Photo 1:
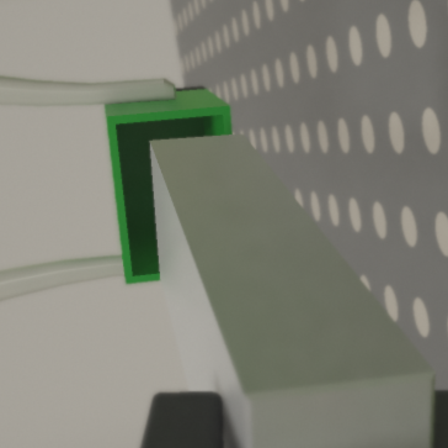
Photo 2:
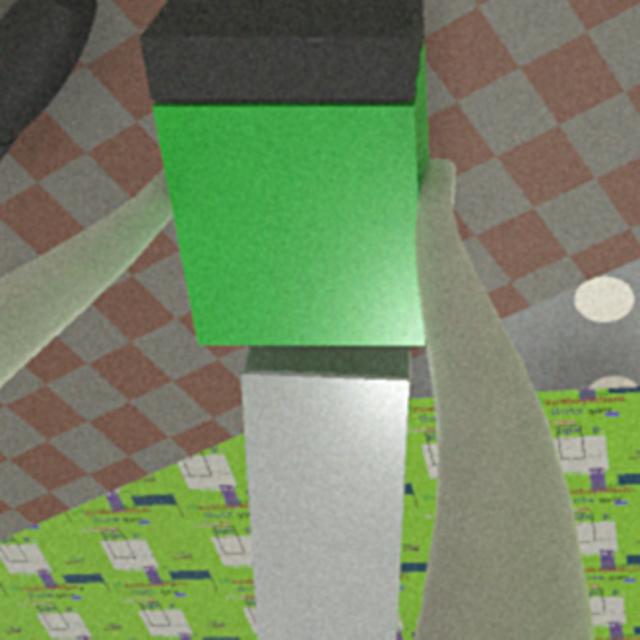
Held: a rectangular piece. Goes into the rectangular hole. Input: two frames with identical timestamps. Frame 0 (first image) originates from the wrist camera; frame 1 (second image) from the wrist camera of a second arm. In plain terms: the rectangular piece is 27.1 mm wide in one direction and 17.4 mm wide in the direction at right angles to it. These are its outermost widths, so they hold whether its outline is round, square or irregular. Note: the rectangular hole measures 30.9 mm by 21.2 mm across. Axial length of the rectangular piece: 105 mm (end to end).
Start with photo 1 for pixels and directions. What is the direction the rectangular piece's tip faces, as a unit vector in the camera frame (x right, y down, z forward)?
[-0.19, -0.35, 0.92]
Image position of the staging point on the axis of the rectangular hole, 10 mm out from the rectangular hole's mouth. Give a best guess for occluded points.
[181, 206]
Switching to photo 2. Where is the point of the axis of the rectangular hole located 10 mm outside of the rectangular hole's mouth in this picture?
[328, 344]
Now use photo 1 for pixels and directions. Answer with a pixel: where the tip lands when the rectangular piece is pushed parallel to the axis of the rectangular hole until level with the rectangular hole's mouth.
[194, 195]
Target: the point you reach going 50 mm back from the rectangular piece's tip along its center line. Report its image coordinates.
[244, 302]
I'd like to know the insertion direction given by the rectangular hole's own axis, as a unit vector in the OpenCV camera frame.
[-0.18, -0.28, 0.95]
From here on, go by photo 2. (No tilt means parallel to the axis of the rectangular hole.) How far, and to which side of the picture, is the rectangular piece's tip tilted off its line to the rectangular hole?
4° to the right
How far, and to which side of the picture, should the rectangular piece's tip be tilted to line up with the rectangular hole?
4° to the left
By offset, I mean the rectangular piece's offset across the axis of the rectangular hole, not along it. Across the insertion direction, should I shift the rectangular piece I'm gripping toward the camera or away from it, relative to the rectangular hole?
I should shift it toward the camera.
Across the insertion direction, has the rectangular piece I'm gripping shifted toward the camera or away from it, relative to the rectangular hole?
It has shifted away from the camera.
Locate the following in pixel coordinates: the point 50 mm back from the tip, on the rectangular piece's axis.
[331, 537]
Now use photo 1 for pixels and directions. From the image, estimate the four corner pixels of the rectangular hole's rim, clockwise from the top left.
[115, 124], [222, 114], [235, 264], [132, 276]
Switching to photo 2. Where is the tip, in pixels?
[331, 340]
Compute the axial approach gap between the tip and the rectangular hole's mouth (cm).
1.19 cm
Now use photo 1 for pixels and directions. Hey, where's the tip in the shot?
[200, 207]
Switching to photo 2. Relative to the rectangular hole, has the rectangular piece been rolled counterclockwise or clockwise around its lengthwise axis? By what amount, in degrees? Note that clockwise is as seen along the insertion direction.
clockwise, 1°
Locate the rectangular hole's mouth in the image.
[322, 296]
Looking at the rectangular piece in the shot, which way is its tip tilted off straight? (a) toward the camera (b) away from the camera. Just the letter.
a
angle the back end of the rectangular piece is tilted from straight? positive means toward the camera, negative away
-2°
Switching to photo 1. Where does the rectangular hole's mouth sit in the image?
[177, 196]
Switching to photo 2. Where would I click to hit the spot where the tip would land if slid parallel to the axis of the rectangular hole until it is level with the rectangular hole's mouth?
[325, 283]
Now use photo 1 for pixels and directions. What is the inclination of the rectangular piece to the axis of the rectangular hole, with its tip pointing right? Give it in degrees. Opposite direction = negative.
-1
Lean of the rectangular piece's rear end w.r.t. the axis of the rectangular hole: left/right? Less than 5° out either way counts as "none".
none
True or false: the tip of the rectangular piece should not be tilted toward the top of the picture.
True
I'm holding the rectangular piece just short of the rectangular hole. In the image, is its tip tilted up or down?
Up
